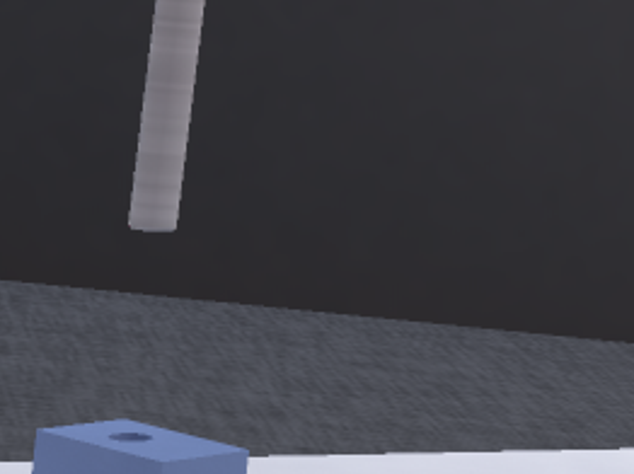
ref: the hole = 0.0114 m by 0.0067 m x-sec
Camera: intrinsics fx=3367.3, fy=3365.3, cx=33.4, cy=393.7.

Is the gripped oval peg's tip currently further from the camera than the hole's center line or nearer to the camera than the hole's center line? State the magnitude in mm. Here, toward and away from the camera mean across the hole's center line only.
Hard to tell from this view: probably between 5.0 mm nearer and 7.0 mm further. I'd look again from closer, or from another side.
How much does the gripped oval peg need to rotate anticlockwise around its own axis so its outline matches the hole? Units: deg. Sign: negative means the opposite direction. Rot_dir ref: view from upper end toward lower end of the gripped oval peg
23.2
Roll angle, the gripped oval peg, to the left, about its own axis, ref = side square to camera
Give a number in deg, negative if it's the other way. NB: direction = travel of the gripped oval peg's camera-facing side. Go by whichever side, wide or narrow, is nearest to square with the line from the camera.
-30.8
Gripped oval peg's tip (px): (151, 229)
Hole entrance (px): (130, 437)
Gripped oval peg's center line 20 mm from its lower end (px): (164, 124)
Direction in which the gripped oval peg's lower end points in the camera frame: [-0.12, 0.98, 0.19]
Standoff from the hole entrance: 40.2 mm
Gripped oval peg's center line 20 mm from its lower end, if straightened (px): (164, 124)
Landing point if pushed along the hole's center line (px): (127, 436)
